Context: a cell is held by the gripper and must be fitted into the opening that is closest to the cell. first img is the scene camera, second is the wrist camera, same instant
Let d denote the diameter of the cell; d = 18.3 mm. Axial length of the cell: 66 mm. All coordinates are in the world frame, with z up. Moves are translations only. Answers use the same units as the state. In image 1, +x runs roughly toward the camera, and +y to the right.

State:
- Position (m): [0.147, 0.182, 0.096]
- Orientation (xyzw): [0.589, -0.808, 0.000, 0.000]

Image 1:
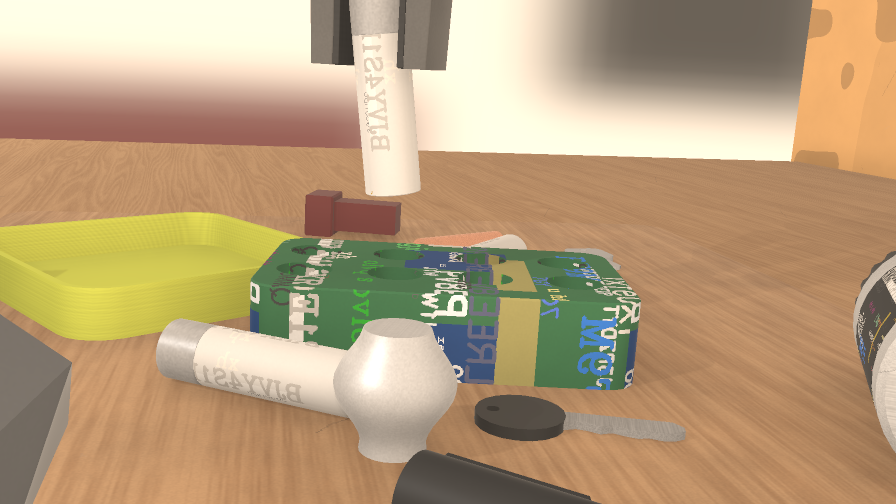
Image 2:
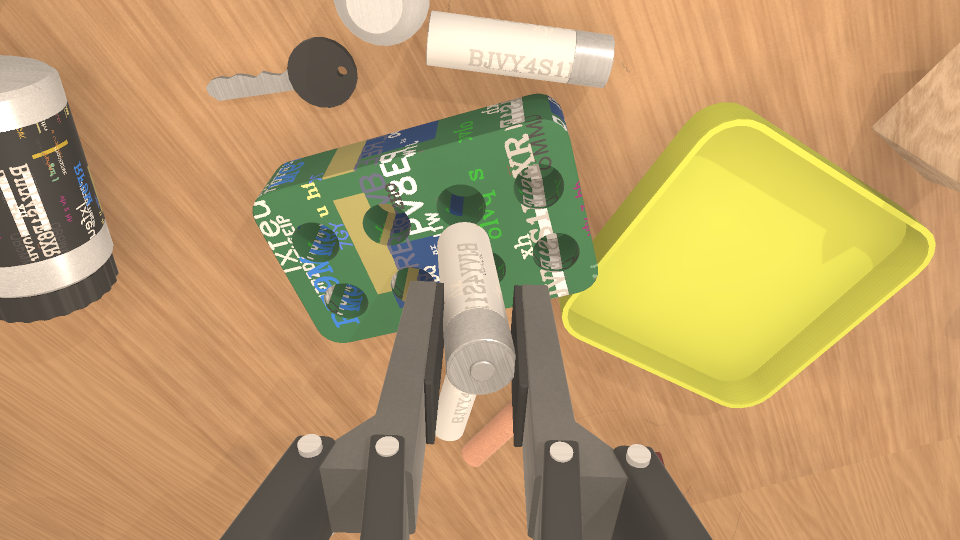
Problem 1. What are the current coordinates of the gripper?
[0.147, 0.182, 0.096]
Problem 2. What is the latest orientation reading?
[0.589, -0.808, 0.000, 0.000]
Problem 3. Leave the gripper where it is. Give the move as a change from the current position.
[0.000, 0.000, 0.000]
